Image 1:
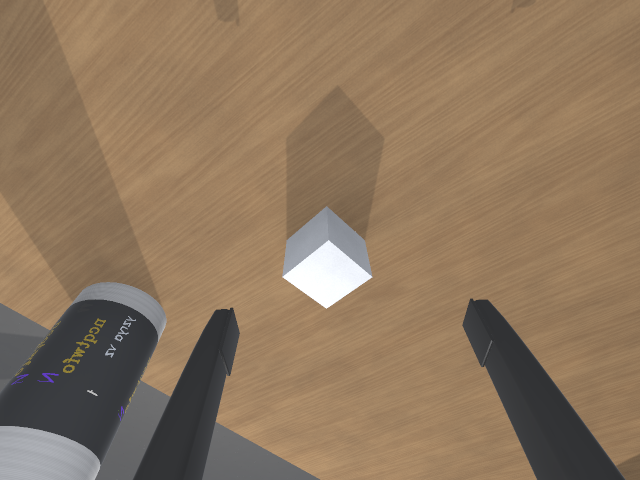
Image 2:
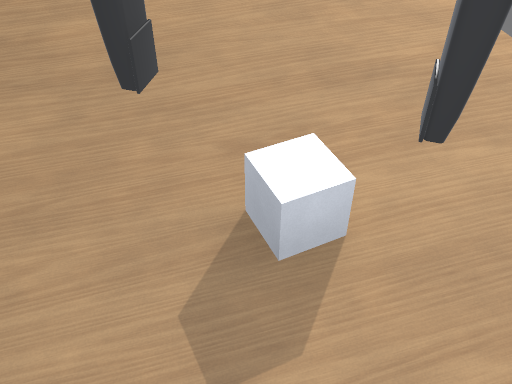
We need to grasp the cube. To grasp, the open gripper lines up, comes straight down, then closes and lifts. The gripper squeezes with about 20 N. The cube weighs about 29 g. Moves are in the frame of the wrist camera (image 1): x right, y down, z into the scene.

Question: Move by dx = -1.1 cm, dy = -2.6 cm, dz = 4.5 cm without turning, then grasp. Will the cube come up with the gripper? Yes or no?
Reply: Yes

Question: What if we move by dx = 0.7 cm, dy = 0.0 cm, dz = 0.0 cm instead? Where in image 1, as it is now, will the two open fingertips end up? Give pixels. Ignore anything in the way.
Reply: (252, 320) and (481, 312)

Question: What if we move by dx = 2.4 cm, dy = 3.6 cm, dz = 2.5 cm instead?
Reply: (295, 379) and (491, 372)

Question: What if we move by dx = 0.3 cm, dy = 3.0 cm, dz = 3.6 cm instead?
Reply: (258, 359) and (442, 353)

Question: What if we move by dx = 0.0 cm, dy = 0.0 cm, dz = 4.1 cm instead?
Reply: (254, 302) and (433, 296)

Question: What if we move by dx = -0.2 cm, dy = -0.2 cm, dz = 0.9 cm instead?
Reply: (237, 310) and (452, 302)

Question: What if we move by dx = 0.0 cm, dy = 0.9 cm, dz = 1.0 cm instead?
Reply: (242, 333) and (456, 326)

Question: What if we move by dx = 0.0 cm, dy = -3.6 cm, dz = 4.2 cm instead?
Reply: (255, 238) and (433, 231)

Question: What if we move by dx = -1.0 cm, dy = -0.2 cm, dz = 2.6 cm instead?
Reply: (228, 304) and (423, 296)
